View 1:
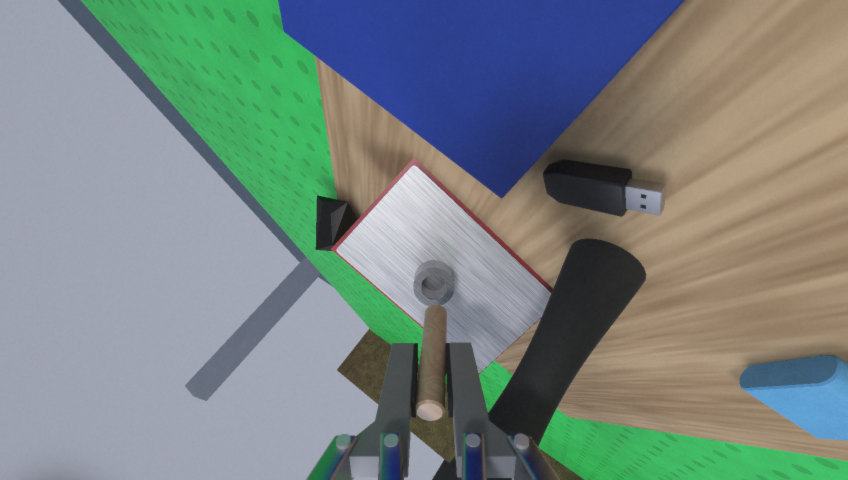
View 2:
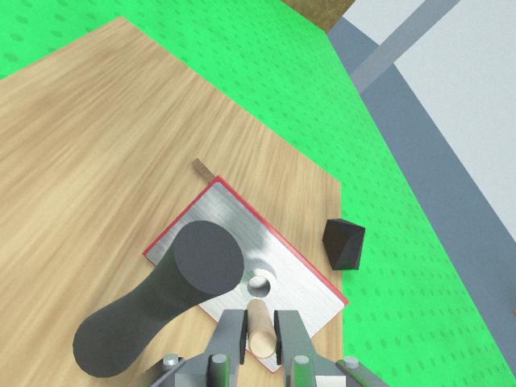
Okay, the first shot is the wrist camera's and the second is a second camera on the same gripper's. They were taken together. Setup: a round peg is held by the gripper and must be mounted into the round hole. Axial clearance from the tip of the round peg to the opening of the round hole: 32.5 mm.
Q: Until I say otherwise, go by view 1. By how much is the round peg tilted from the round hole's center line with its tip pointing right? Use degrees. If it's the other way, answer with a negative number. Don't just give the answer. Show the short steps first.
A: Tip at [436, 312]
50 mm back along its center line: [430, 393]
If it were straight, that would be at [437, 368]
The difference has a component of 7.6 px left
At about 2.6 px/mm, that's 7.6 / 2.6 = 2.9 mm
Its rear end leans asin(2.9 / 50) = 3° that way, so its tip points right
=> 3

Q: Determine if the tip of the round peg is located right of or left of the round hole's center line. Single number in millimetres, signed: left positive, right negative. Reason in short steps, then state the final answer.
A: Tip at [436, 312], round hole at [433, 287]
Gap along the axis ≈ 32.5 mm
Pushed straight in, it lands at [435, 289]
Its miss has a component of 1.3 px right
Scale that way ≈ 1.71 px/mm
Offset = 1.3 / 1.71 = 0.8 mm
=> -0.8

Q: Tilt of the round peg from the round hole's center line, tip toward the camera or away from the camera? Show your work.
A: If it were straight, the round peg would be seen about 24° from end-on
It's seen about 38° from end-on
Its rear end leans 38 - 24 = 14° away from the camera, so its tip points toward the camera
=> toward
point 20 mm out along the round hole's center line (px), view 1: [434, 300]
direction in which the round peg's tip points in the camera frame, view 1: [0.07, -0.47, 0.88]
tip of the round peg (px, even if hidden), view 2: [256, 308]
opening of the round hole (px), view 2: [258, 287]
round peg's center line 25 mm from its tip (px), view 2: [258, 320]
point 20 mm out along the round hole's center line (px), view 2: [258, 300]
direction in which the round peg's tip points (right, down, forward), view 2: [-0.04, 0.12, 0.99]
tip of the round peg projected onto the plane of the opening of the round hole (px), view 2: [257, 285]

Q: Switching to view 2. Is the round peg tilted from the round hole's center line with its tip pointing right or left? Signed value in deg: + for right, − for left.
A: -3

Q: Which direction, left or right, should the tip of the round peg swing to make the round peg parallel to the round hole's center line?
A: right
